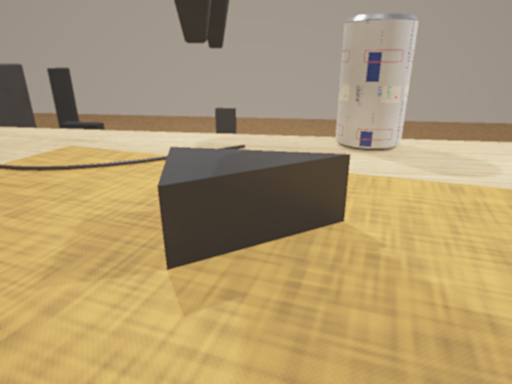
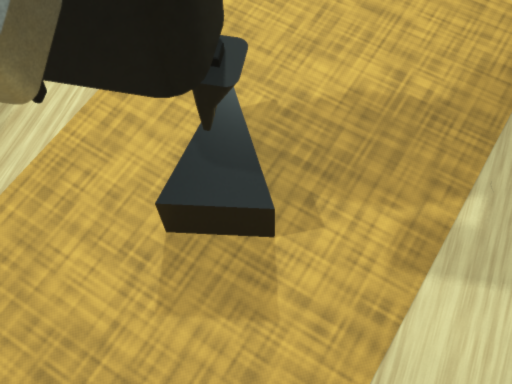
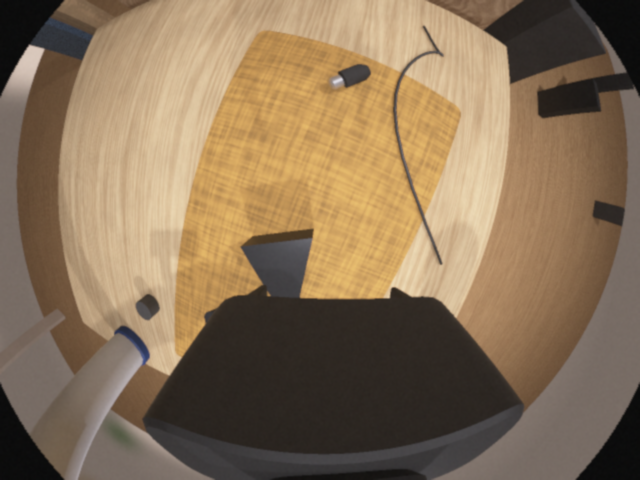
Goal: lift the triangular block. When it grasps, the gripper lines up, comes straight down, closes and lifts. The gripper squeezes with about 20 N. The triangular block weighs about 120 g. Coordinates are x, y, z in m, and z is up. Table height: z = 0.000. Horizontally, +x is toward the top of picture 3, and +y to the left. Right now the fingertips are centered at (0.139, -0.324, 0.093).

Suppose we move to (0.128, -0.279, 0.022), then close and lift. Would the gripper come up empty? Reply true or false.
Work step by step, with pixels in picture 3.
Open fingertips: (242, 264) and (324, 267)
Their height above the table: 0.022 m
Way in: clear.
The fingers overlap it by 0.018 m from their tips.
Width at the pads: 0.050 m
Once gripped, the pads press on it about 20° from head-on.
Weight: about 120 g
Center of mass: (284, 267), 0.002 m horizontally from the middle of where it's gripped
The pads can hold that.
Answer: false

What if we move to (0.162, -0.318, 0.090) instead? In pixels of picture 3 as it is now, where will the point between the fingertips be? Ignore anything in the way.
(320, 260)

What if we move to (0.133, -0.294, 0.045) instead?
(293, 272)
